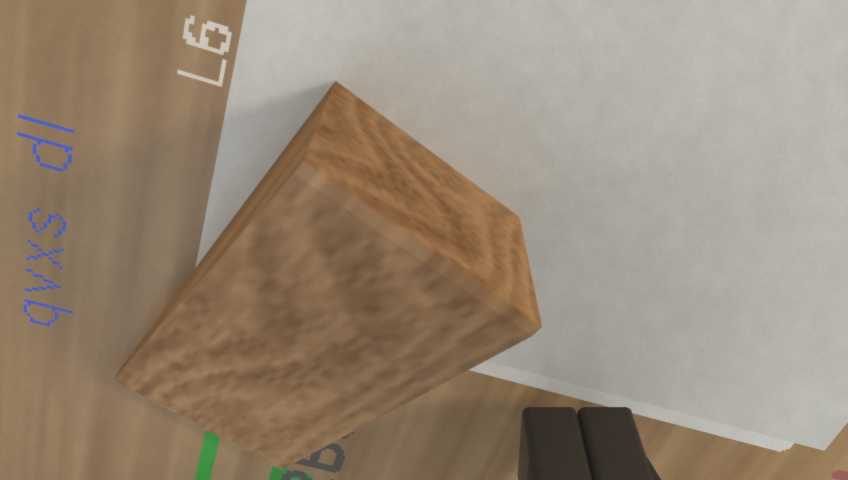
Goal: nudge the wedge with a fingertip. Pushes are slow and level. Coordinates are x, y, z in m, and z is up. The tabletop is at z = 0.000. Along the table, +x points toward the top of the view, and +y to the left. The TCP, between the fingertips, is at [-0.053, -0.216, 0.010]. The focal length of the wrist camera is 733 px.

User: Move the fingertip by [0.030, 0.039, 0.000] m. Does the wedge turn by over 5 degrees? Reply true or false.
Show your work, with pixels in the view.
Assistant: The push goes from [572, 443] to [365, 315].
In the view, it goes mostly left.
The center of mass is at [330, 295]. Projected to the push's height, it's at [331, 290].
The push's line passes through the center of mass.
Pushing left, through the center of mass, slides it with almost no turn.
Answer: false
